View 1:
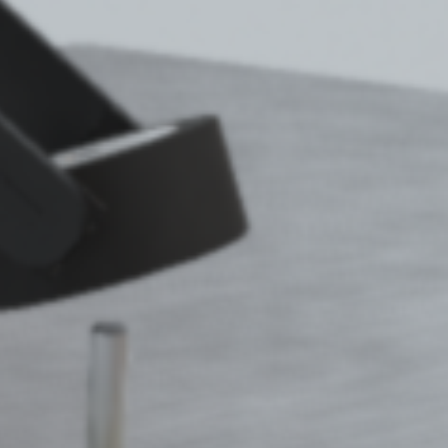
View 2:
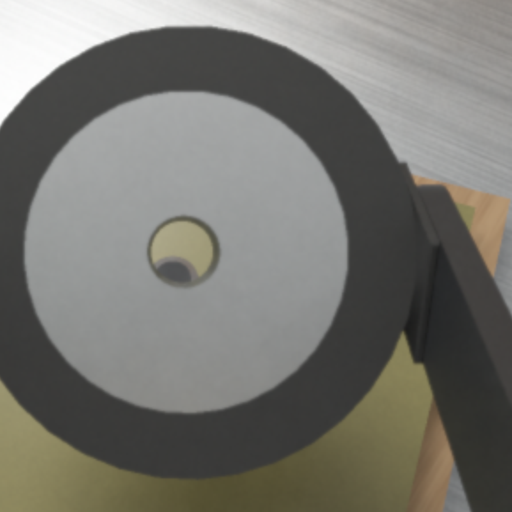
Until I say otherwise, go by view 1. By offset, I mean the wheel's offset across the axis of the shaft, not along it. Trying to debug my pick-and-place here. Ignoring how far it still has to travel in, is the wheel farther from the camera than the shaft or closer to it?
Closer
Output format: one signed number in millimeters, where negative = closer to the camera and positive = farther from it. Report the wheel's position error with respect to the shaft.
-2
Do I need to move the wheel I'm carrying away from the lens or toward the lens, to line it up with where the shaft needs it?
I need to move it away from the lens.
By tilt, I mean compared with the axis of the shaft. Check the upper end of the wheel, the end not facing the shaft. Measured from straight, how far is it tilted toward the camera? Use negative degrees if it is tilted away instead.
-4°
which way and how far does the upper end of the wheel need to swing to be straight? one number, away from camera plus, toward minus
-4°
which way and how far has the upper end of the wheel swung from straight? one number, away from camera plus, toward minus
+4°
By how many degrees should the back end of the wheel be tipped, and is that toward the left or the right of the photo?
18°, toward the right.
